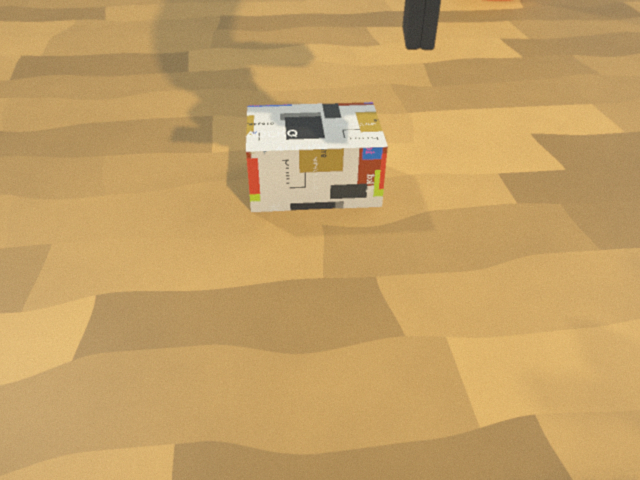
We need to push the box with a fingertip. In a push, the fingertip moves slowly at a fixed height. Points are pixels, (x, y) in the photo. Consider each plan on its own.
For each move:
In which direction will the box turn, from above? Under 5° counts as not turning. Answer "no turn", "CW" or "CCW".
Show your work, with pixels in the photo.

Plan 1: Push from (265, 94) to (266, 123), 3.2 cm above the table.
Center of mass: (313, 155)
Looking along the push, its line passes 2.5 cm right of the center of mass.
Pushing on the right turns it counterclockwise.
Answer: CCW

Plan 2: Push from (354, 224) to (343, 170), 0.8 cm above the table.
Center of mass: (313, 155)
Looking along the push, its line passes 1.7 cm right of the center of mass.
Pushing on the right turns it counterclockwise.
Answer: CCW

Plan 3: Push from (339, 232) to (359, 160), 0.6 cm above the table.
Center of mass: (313, 155)
Looking along the push, its line passes 2.3 cm right of the center of mass.
Pushing on the right turns it counterclockwise.
Answer: CCW

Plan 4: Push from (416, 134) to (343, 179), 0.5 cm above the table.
Center of mass: (313, 155)
Looking along the push, its line passes 1.5 cm left of the center of mass.
Pushing on the left turns it clockwise.
Answer: CW

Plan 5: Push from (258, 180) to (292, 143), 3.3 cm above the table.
Center of mass: (313, 155)
Looking along the push, its line passes 0.6 cm left of the center of mass.
Pushing on the left turns it clockwise.
Answer: CW
